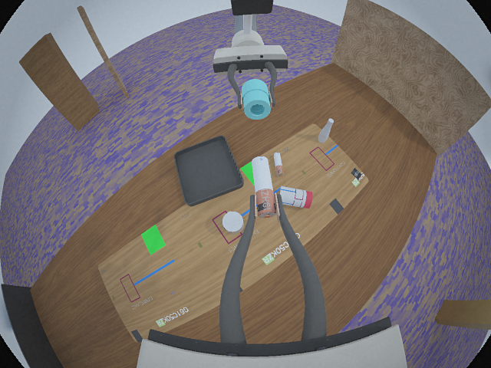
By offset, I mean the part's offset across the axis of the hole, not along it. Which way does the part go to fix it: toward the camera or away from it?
Toward the camera, 3.9 mm.
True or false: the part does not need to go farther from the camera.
True
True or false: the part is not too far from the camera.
False
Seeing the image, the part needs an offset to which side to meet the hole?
The right
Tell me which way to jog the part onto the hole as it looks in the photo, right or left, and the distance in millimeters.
Right, 3.5 millimeters
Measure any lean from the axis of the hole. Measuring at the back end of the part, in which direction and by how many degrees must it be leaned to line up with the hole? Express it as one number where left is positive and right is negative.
+2.4°
